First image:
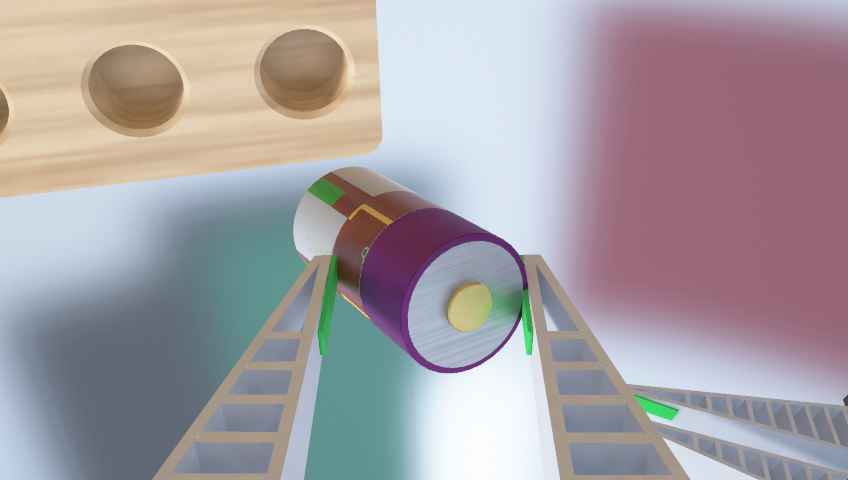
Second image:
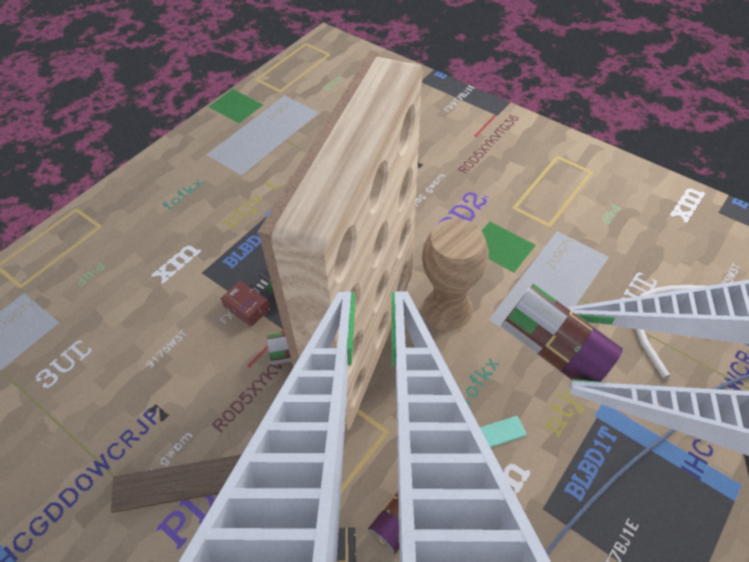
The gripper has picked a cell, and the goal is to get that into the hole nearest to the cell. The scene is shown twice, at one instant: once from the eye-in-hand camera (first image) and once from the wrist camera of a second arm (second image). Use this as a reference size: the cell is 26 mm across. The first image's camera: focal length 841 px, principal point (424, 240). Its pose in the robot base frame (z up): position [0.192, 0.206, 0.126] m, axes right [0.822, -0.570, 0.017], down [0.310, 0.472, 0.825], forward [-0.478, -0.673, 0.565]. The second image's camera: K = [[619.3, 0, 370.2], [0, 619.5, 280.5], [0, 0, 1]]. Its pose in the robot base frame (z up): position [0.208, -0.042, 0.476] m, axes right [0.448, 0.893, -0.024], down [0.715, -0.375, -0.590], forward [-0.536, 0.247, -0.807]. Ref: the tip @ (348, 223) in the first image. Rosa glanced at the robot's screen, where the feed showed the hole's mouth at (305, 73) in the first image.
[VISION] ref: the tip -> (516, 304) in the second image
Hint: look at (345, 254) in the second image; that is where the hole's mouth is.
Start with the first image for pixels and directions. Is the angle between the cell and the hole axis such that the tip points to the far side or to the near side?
far side

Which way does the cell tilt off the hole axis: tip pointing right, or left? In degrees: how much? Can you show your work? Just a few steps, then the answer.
Tip at (348, 223)
50 mm back along its center line: (467, 305)
If it were straight, that would be at (387, 377)
The difference has a component of 94.4 px right
At about 5.78 px/mm, that's 94.4 / 5.78 = 16.3 mm
Its tail end leans asin(16.3 / 50) = 19° that way, so its tip points left
=> 19° left

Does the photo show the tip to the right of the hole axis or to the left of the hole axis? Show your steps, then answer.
Tip at (348, 223), hole at (305, 73)
Gap along the axis ≈ 88.1 mm
Pushed straight in, it lands at (308, 69)
Its miss has a component of 4.6 px right
Scale that way ≈ 3.28 px/mm
Offset = 4.6 / 3.28 = 1.4 mm
=> right

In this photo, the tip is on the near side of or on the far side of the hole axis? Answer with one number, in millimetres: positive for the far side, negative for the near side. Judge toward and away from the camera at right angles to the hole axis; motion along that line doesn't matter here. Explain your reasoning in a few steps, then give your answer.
The first image: tip at (348, 223), hole at (305, 73)
The second image: tip at (516, 304), hole at (345, 254)
Let g be the gap along the axis, d the offset away from the first image's camera, and s the offset to the right in the first image
s ≈ 1.4 mm
In the first image it looks 33.5 mm out along the axis: 0.39 g + 0.92 d - 0.01 s = 33.5
In the second image it looks 84.9 mm out along the axis: 0.96 g - 0.24 d - 0.13 s = 84.9
Solving: g = 88.4 mm, d = -1.0 mm
=> -1.0
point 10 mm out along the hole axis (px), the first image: (308, 86)
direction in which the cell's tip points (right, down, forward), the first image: [-0.49, -0.30, 0.82]
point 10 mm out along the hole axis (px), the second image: (364, 259)
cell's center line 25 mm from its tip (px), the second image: (559, 336)
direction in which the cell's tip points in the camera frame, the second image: [-0.77, -0.60, 0.20]
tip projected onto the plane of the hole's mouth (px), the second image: (345, 257)
